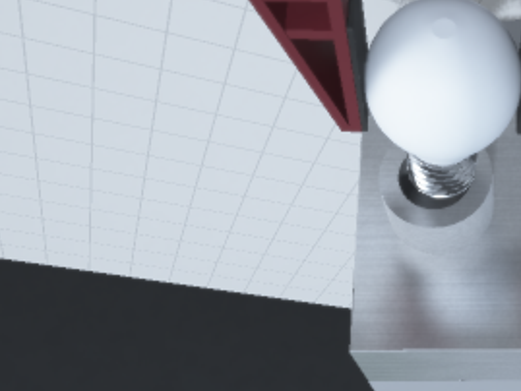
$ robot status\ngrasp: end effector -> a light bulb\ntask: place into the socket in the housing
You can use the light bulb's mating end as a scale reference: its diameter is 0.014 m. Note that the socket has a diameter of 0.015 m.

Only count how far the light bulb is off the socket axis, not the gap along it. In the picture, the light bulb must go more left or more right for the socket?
More left
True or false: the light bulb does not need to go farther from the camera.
True
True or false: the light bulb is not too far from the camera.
False
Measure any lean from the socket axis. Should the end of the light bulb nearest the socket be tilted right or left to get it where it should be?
right
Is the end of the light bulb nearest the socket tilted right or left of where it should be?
left
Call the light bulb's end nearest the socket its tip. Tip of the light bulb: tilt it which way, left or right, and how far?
5° to the right
